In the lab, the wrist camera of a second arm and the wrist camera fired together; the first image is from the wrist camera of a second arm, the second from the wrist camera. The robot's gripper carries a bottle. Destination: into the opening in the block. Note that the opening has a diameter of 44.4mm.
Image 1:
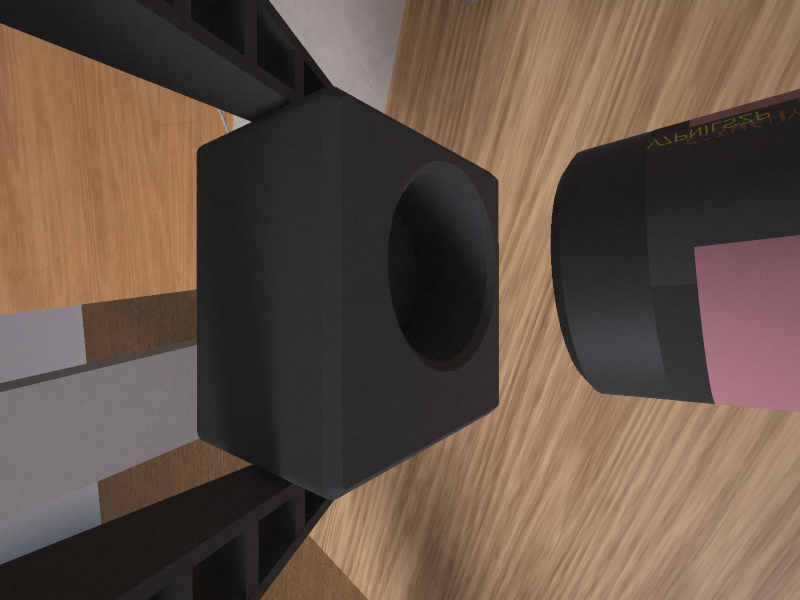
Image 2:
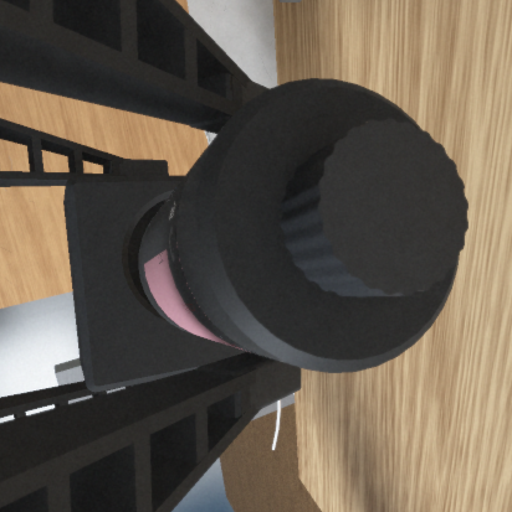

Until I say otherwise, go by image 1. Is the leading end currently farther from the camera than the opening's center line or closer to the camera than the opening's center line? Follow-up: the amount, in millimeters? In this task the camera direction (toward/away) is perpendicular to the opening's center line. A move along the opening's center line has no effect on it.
Closer, 2.1 mm
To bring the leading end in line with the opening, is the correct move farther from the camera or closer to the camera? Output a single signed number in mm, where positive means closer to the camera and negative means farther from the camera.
-2.1
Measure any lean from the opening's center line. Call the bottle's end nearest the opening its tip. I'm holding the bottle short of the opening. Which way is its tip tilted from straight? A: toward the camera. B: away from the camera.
B
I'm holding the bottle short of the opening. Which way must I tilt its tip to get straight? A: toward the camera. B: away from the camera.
A
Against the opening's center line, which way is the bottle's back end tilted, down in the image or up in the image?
Up
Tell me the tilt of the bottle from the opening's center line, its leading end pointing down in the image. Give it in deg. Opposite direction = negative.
4
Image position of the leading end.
(589, 272)
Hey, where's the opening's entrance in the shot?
(453, 267)
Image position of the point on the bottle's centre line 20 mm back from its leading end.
(729, 259)
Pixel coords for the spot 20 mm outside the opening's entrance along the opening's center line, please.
(539, 263)
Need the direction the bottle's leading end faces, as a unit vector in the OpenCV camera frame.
[-0.76, 0.07, 0.65]
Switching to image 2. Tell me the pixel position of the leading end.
(215, 262)
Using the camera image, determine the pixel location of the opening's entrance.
(196, 256)
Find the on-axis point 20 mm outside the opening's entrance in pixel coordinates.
(212, 255)
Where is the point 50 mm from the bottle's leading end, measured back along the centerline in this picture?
(272, 245)
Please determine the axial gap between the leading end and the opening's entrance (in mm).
29.8 mm
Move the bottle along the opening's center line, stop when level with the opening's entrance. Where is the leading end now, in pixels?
(191, 263)
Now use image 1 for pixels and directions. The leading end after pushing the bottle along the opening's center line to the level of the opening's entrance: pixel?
(448, 277)
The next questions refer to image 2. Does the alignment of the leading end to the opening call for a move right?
Yes
